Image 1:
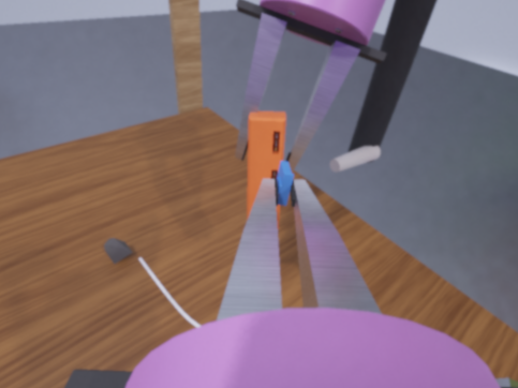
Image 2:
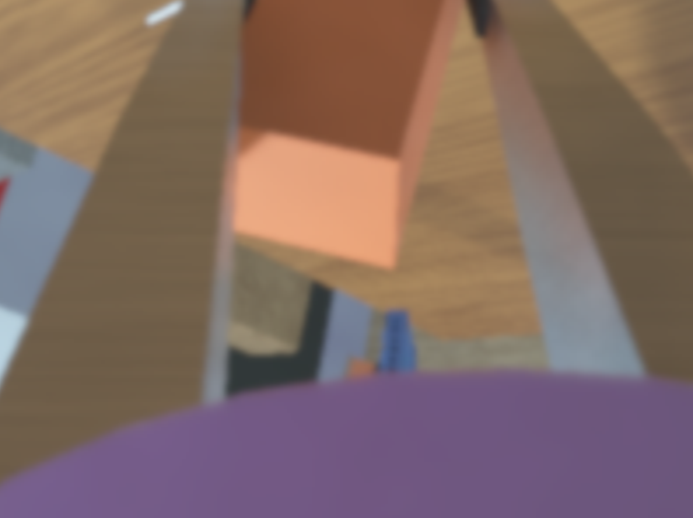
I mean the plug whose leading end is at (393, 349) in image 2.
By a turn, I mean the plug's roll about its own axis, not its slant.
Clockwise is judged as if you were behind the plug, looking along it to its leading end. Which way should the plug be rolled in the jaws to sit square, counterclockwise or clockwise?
Counterclockwise
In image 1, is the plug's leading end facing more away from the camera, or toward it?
Away
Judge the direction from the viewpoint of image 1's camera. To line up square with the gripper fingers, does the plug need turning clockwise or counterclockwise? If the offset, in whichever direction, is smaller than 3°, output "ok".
Counterclockwise
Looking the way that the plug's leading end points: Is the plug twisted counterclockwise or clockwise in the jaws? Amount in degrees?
Clockwise, 8.2°
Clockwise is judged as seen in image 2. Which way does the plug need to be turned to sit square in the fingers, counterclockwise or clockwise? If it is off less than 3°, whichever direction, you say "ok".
Clockwise
